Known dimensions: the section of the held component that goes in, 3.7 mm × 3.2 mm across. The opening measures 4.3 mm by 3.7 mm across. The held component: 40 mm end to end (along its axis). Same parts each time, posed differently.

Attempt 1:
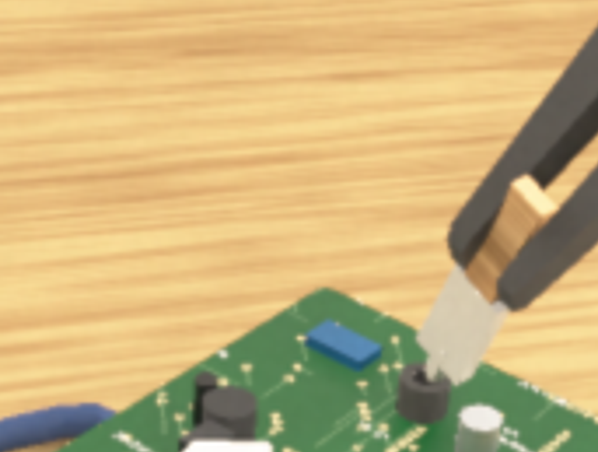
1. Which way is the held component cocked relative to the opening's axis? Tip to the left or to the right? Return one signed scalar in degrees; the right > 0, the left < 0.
-14

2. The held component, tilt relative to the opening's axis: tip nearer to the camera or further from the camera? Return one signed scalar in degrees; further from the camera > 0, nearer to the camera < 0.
17

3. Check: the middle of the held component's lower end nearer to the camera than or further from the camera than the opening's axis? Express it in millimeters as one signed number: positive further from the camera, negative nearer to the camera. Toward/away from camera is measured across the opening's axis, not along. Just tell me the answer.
-0.4
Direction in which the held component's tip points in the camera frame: [-0.31, 0.55, 0.77]
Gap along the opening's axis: 0.5 mm

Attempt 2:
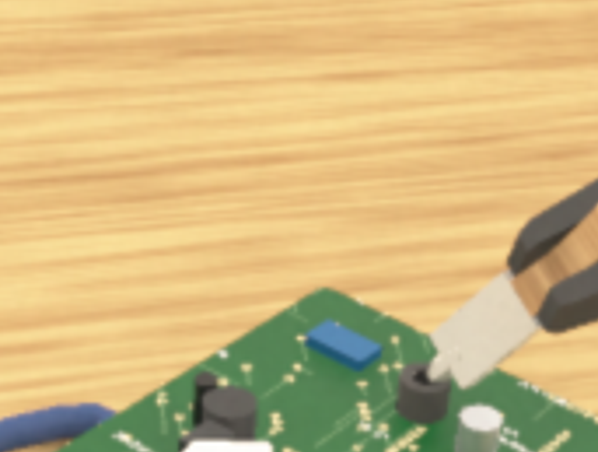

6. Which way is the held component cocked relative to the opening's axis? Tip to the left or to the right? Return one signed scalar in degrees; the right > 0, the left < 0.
-31

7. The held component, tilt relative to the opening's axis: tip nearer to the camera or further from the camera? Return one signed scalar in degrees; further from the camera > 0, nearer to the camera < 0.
13

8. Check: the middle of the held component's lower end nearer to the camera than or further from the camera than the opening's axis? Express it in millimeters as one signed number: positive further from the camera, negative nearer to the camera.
-0.5
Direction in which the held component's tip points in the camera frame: [-0.58, 0.48, 0.66]
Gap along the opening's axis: 0.6 mm

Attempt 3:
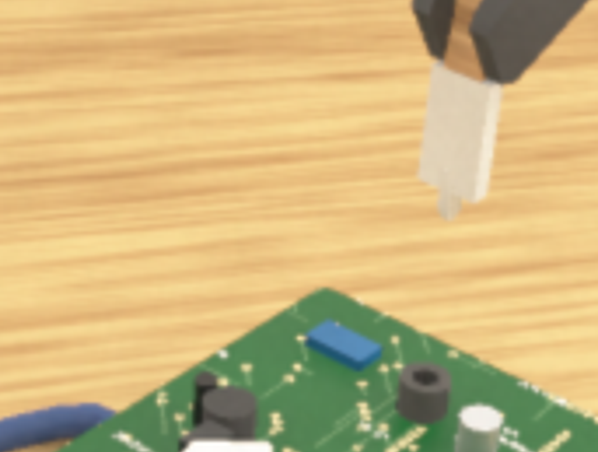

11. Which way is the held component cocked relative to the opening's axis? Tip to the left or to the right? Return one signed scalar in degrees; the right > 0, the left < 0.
0

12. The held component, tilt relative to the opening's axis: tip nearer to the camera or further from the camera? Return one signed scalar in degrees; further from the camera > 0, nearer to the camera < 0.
0

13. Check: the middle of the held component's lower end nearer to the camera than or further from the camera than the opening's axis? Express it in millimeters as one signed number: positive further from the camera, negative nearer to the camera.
0.0
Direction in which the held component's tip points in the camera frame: [-0.10, 0.80, 0.59]
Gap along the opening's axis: 26.4 mm

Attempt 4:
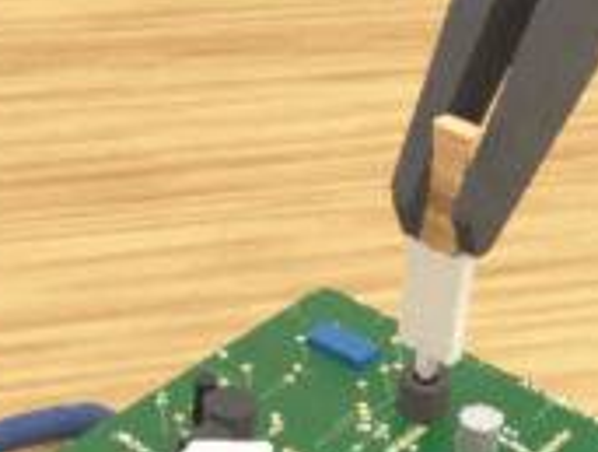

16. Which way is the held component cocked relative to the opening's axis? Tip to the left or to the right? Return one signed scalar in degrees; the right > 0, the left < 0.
0

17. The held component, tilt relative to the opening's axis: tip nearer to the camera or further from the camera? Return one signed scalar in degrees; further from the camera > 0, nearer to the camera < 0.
0

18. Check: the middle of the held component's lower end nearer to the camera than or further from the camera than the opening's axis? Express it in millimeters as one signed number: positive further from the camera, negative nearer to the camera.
0.2
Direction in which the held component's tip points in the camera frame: [-0.10, 0.80, 0.59]
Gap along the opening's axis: 0.2 mm
